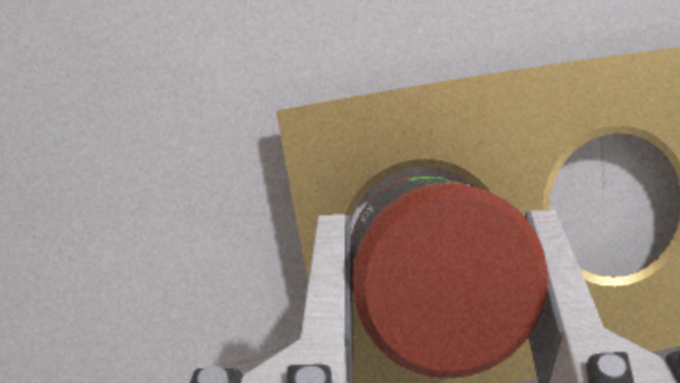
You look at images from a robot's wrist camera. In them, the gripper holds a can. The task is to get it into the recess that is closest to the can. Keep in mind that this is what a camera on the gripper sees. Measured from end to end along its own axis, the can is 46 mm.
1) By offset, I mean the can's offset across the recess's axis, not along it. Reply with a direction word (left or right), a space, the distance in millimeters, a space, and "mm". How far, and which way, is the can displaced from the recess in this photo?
left 1.3 mm
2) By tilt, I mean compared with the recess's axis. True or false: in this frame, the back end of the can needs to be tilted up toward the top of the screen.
False
